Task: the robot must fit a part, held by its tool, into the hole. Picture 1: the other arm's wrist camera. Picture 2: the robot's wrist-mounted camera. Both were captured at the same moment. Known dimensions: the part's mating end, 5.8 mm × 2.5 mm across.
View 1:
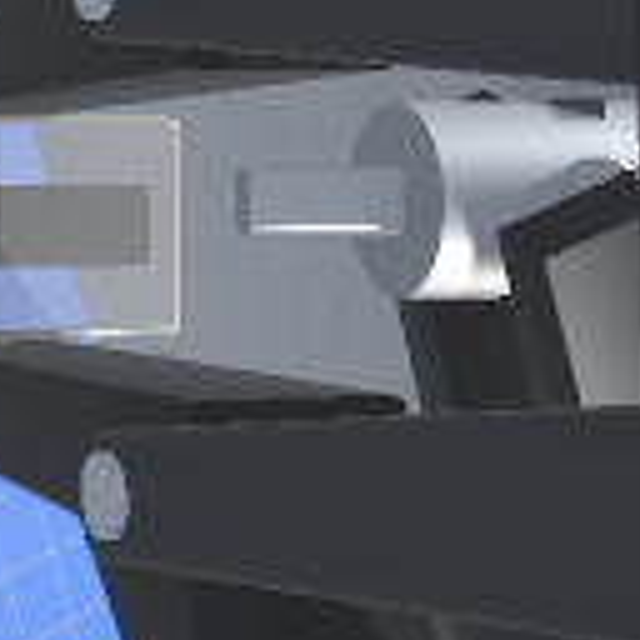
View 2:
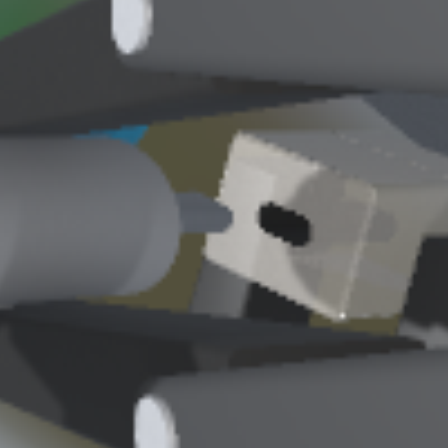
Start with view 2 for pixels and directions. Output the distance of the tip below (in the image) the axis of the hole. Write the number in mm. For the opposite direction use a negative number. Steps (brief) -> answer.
Tip at [209, 211], hole at [284, 224]
Gap along the axis ≈ 9.1 mm
Pushed straight in, it lands at [271, 208]
Its miss has a component of 15.8 px up in the image
Scale that way ≈ 10.58 px/mm
Offset = 15.8 / 10.58 = 1.5 mm
Final answer: -1.5
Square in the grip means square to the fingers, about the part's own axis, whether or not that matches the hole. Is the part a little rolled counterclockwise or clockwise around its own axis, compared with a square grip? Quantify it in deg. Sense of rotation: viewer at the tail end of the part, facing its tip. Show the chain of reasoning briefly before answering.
Across its tip, its midline runs from [206, 224] to [213, 198]
Square in the fingers, that would run from [210, 224] to [208, 197]
So it's rolled about 23° clockwise
Final answer: Clockwise, 23°
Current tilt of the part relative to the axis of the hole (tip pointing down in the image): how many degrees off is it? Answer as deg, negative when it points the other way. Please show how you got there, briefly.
Tip at [209, 211]
20 mm back along its center line: [57, 217]
If it were straight, that would be at [57, 217]
The difference has a component of 0.0 px down in the image
At about 11.74 px/mm, that's 0.0 / 11.74 = 0.0 mm
Its tail end leans asin(0.0 / 20) = 0° that way
Final answer: 0
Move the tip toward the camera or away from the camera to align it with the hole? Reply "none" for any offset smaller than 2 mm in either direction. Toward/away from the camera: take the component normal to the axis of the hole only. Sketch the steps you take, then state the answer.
View 2: tip at [209, 211], hole at [284, 224]
View 1: tip at [242, 201], hole at [141, 225]
Let g be the gap along the axis, d the offset away from view 2's camera, and s the offset downward in view 2
s ≈ -1.5 mm
In view 2 it looks 6.5 mm out along the axis: 0.6 g + 0.8 d + 0.01 s = 6.5
In view 1 it looks 7.8 mm out along the axis: 0.9 g + 0.17 d + 0.4 s = 7.8
Solving: g = 9.1 mm, d = 1.3 mm
Final answer: none
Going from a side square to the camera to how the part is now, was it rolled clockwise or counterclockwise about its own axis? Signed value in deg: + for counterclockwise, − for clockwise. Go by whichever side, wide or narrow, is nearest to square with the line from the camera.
-23
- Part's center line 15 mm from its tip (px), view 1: [411, 199]
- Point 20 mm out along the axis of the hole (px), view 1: [372, 222]
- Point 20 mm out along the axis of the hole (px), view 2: [141, 231]
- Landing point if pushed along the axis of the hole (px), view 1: [136, 202]
